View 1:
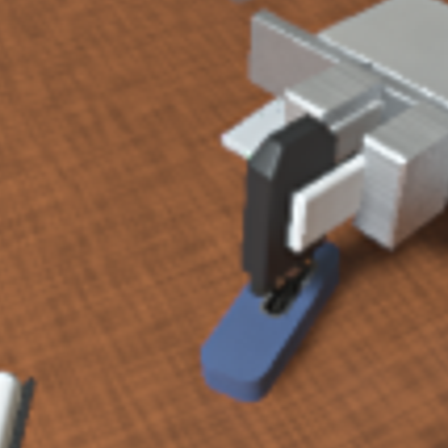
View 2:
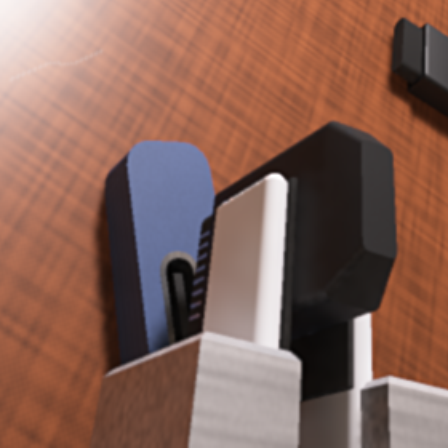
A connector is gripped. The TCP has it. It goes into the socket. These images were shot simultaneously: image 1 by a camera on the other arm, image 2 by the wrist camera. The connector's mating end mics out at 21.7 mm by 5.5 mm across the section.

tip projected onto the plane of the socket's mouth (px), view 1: (282, 295)
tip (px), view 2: (207, 281)
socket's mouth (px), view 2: (187, 324)
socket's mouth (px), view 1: (289, 285)
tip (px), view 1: (281, 275)
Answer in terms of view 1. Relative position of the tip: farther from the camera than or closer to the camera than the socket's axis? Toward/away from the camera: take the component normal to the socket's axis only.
closer
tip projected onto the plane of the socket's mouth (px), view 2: (184, 298)
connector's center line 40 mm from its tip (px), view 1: (292, 157)
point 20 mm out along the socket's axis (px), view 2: (248, 282)
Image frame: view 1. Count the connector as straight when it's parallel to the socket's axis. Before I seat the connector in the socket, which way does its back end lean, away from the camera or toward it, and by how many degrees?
Away from the camera, by 4 degrees.
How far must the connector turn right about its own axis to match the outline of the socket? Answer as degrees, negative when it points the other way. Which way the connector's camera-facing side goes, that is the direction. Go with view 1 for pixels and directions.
+16
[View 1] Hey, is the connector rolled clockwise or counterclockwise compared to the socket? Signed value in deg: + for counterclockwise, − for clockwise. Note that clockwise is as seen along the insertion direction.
-16
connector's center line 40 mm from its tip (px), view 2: (342, 214)
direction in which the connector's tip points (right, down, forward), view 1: [-0.07, 0.82, 0.56]
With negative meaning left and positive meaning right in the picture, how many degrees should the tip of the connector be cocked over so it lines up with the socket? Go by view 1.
6°
